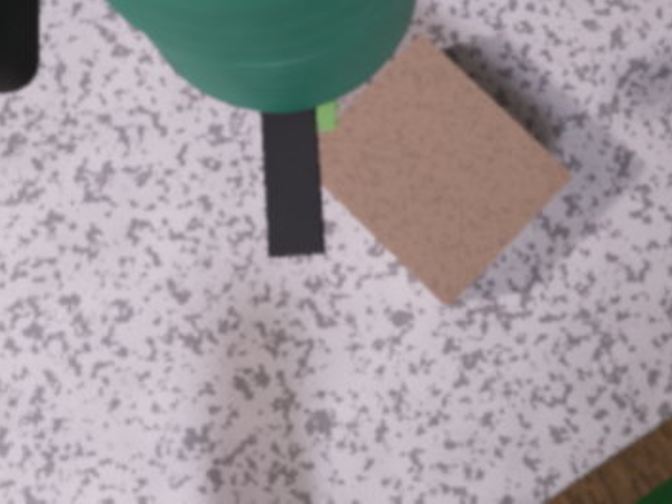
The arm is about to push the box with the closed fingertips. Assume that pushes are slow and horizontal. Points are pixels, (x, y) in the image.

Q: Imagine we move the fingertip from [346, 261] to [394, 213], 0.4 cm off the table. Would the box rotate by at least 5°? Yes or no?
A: No
